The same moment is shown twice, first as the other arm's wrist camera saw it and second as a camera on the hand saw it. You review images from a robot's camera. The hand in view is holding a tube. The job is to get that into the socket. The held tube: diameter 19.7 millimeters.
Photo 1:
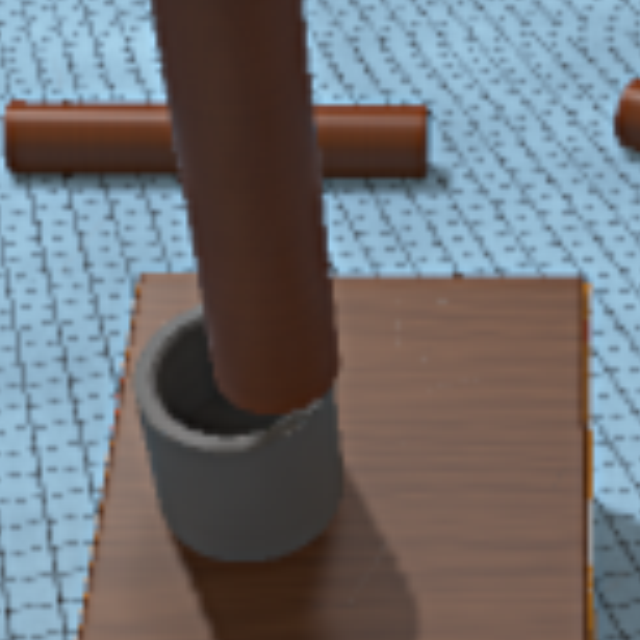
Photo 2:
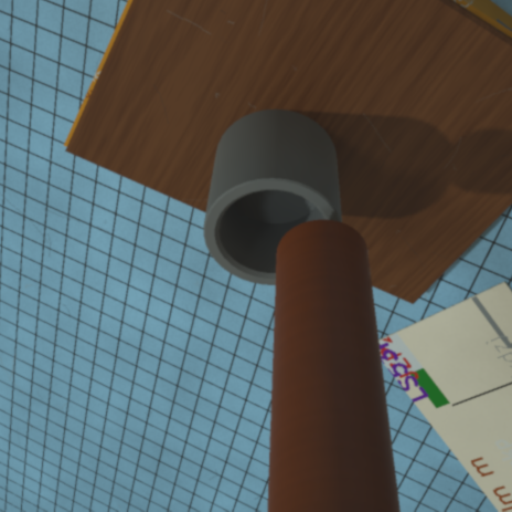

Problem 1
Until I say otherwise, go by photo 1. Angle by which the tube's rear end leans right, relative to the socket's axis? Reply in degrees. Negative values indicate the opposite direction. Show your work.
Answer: Tip at [277, 365]
50 mm back along its center line: [245, 132]
If it were straight, that would be at [245, 132]
The difference has a component of 0.0 px right
At about 7.28 px/mm, that's 0.0 / 7.28 = 0.0 mm
Its rear end leans asin(0.0 / 50) = 0° that way
Answer: 0

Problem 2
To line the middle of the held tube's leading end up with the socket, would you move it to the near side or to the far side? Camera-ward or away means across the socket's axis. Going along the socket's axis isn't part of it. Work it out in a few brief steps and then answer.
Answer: Photo 1: tip at [277, 365], socket at [232, 371]
Photo 2: tip at [322, 255], socket at [273, 236]
Let g be the gap along the axis, d the offset away from photo 1's camera, and s the offset to the right in photo 1
s ≈ 7.1 mm
In photo 1 it looks -0.1 mm out along the axis: 0.64 g + 0.76 d - 0.01 s = -0.1
In photo 2 it looks 3.6 mm out along the axis: 0.65 g - 0.2 d - 0.74 s = 3.6
Solving: g = 10.8 mm, d = -9.1 mm
Answer: Far side

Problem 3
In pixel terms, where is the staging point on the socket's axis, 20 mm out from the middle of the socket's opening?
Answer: [219, 289]

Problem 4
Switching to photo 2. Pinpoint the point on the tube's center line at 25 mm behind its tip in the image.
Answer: [326, 344]

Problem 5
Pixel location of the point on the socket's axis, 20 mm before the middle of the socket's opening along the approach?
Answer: [270, 298]

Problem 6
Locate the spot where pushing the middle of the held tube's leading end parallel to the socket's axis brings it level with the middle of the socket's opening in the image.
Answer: [320, 223]

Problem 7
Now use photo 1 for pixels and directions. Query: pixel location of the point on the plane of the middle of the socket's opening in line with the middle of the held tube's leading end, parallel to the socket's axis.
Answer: [283, 408]
